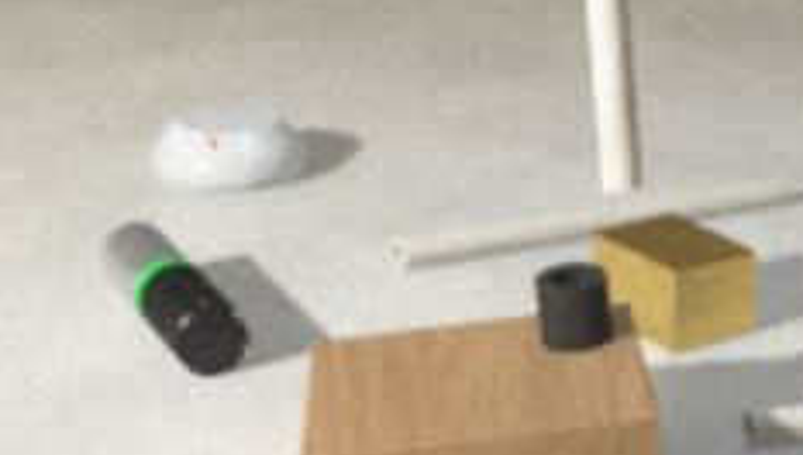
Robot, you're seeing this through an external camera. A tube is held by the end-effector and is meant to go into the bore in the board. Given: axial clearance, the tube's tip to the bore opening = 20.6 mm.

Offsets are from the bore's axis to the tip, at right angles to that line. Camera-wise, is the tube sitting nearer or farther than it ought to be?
nearer
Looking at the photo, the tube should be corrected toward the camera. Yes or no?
No
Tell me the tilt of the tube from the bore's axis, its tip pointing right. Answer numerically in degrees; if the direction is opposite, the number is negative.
-1.2
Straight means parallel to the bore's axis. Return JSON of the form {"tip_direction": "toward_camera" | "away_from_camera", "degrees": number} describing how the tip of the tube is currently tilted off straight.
{"tip_direction": "toward_camera", "degrees": 11.5}
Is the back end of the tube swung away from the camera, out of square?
Yes
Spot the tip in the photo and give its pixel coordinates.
[623, 188]
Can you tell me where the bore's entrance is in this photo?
[570, 275]
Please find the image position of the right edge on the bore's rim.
[590, 273]
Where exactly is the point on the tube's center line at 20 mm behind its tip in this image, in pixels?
[616, 96]
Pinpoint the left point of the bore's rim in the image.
[550, 277]
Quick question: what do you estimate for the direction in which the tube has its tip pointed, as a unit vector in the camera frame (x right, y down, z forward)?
[0.08, 0.99, 0.15]
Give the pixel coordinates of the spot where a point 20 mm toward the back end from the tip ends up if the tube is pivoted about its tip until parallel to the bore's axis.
[614, 100]
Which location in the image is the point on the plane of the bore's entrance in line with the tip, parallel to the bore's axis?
[632, 276]
